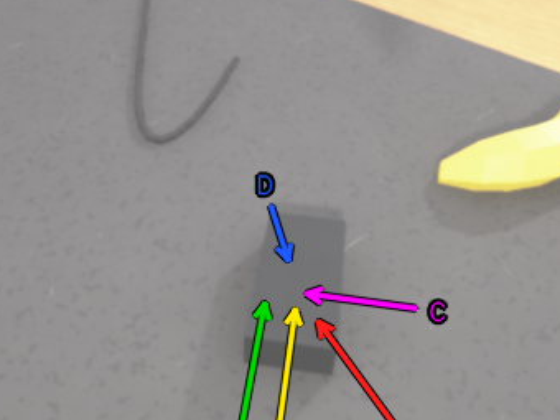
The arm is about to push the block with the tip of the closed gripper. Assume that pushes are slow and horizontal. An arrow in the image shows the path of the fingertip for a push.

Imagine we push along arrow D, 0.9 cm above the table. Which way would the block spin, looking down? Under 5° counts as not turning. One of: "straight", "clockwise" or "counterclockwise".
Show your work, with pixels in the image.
The push goes from (271, 206) to (288, 259).
In the image, it goes mostly down.
The center of mass is at (298, 287).
The push's line passes through the center of mass.
Pushing down, through the center of mass, slides it with almost no turn.
Answer: straight
